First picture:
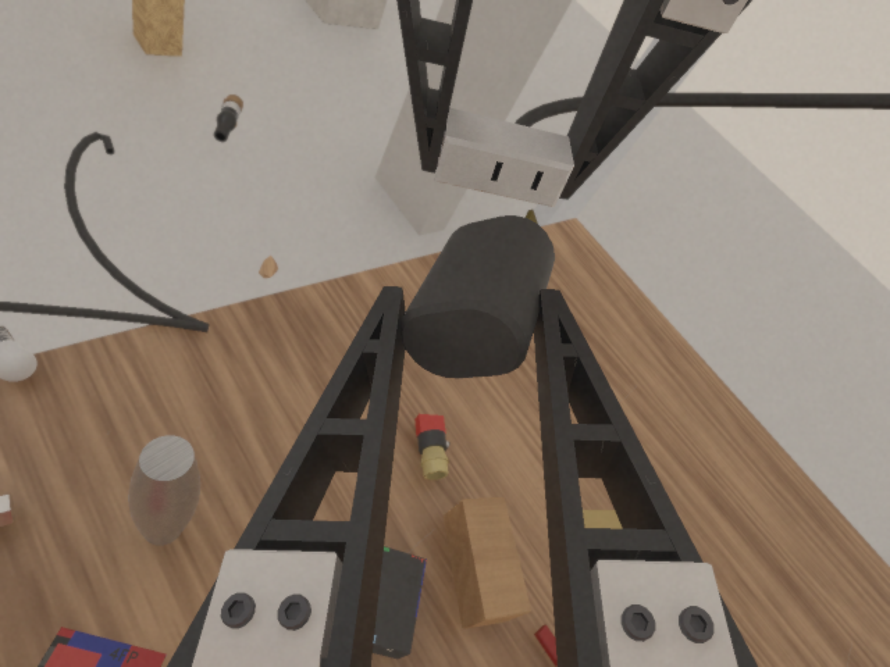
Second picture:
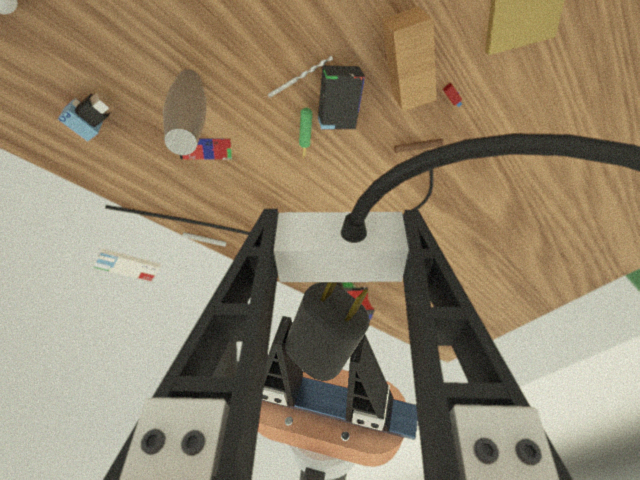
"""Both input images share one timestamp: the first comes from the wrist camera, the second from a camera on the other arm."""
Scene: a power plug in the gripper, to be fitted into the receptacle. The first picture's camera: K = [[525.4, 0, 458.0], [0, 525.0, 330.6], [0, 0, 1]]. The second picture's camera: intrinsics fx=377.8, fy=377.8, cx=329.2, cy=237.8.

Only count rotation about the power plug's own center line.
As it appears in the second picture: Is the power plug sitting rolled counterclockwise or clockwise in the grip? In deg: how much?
clockwise, 22.9 deg
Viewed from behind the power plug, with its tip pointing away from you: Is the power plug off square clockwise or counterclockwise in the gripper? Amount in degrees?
counterclockwise, 22.9 deg
